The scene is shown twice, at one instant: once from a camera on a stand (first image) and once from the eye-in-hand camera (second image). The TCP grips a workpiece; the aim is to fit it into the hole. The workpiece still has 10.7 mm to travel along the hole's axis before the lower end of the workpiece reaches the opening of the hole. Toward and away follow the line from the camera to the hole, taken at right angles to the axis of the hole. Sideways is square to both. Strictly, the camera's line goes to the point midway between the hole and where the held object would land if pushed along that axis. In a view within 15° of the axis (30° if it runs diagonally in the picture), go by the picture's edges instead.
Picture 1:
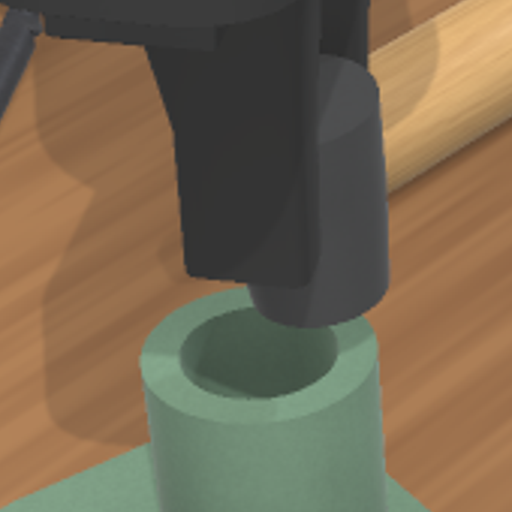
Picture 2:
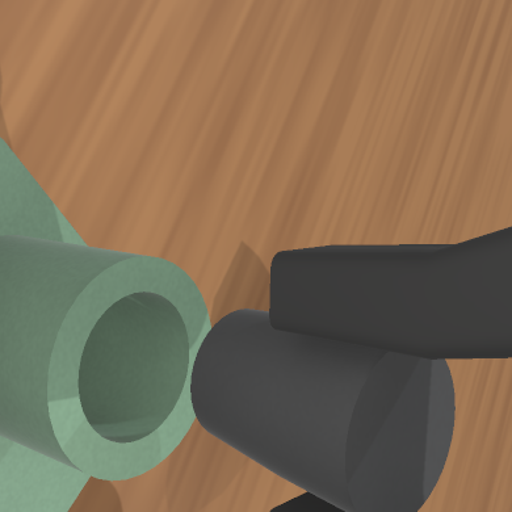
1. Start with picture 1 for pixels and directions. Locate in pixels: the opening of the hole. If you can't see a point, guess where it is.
(259, 351)
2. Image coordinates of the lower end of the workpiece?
(320, 285)
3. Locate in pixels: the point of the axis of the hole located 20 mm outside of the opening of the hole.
(245, 216)
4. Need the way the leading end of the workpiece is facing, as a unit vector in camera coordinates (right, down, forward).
[0.09, 0.75, 0.65]
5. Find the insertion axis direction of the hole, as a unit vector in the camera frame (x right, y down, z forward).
[0.02, 0.78, 0.63]
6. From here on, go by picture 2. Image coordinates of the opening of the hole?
(137, 366)
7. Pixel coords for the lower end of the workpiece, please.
(238, 372)
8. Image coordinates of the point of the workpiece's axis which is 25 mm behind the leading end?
(394, 429)
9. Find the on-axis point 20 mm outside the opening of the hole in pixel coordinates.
(248, 399)
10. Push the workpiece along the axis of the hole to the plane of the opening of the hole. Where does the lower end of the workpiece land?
(181, 357)
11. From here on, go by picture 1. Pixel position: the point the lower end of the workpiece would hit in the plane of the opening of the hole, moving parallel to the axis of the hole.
(325, 356)
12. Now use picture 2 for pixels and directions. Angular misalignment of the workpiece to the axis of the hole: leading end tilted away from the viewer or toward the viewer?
away
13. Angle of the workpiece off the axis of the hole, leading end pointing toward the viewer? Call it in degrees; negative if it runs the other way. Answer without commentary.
-2
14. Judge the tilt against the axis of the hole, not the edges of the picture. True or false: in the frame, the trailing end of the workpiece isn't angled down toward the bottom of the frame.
False
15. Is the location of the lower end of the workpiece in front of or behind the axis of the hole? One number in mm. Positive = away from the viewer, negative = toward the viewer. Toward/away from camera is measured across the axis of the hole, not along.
8.1
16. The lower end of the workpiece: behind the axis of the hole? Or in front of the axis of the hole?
behind
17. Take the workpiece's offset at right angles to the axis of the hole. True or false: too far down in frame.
False
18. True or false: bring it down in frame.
True
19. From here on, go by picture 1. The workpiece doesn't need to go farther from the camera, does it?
Yes, it does.
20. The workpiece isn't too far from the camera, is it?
No, it isn't.
